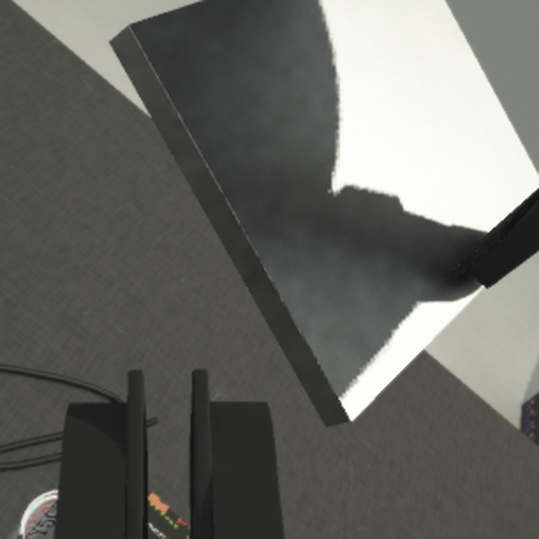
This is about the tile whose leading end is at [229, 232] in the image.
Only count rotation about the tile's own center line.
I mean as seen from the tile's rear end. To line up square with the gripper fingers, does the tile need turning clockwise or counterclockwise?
clockwise

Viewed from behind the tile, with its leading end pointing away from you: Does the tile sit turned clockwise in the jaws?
no

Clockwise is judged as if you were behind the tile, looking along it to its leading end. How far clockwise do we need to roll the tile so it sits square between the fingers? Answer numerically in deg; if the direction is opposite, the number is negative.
18
